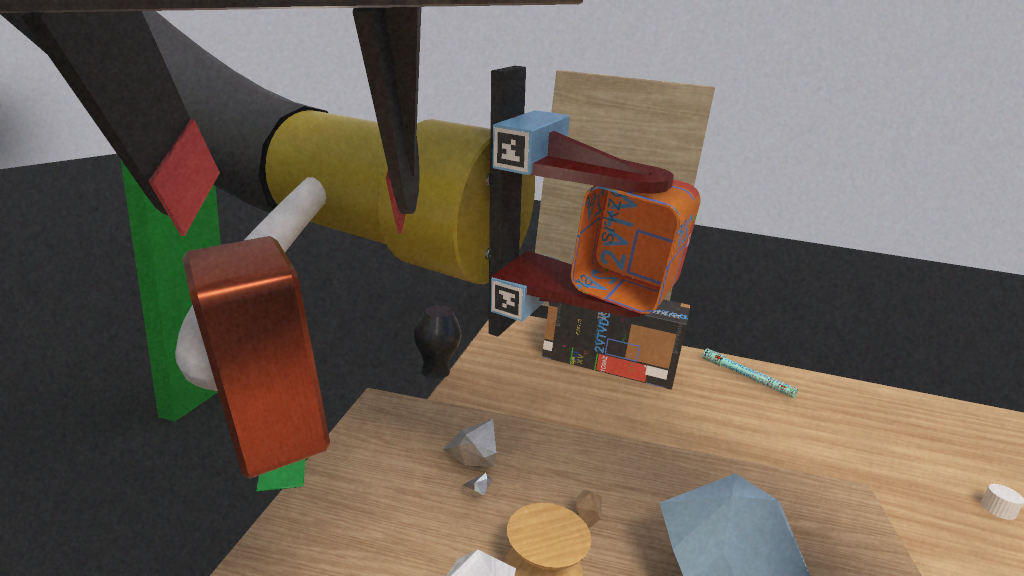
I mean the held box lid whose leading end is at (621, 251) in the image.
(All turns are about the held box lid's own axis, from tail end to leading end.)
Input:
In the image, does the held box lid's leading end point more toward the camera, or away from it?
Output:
Toward
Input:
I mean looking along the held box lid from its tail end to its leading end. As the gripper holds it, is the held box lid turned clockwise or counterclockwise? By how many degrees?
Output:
Counterclockwise, 5 degrees
